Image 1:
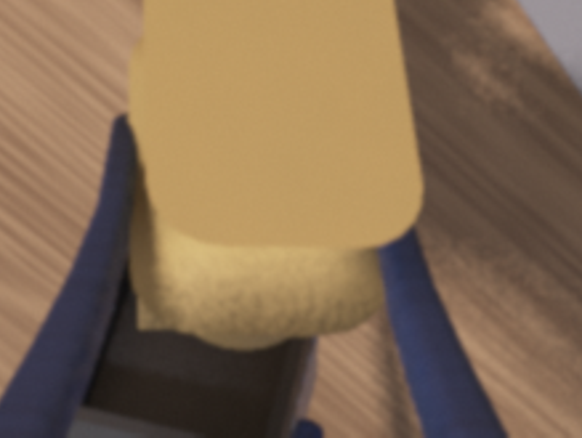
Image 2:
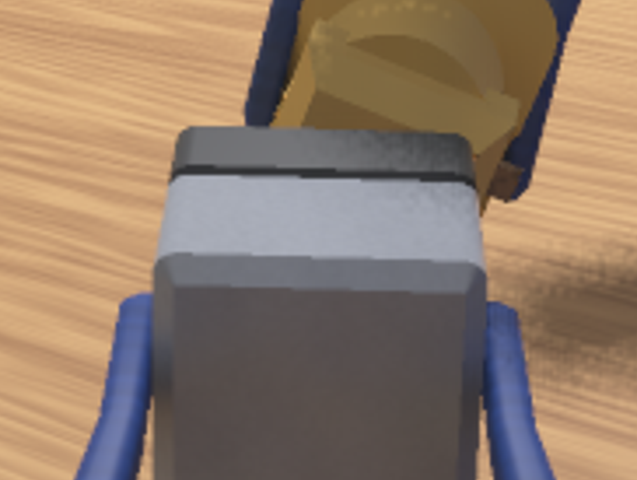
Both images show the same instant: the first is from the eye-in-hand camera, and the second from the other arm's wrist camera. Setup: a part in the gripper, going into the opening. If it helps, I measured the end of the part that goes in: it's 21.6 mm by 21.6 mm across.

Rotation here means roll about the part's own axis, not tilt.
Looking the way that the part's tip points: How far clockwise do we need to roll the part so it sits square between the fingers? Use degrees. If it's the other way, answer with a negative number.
5.2
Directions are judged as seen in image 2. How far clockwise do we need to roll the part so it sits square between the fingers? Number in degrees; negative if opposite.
-5.2
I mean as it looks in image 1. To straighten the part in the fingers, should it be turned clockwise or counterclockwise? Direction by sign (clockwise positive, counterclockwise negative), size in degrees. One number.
5.2
